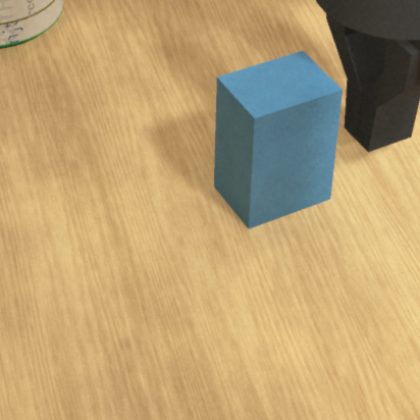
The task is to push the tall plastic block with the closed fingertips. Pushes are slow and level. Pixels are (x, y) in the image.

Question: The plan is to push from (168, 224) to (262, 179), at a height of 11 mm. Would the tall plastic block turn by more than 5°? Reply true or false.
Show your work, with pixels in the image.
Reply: In the image, it goes mostly right.
The center of mass is at (275, 140). Projected to the push's height, it's at (273, 173).
The push's line passes through the center of mass.
Pushing right, through the center of mass, slides it with almost no turn.
Answer: false
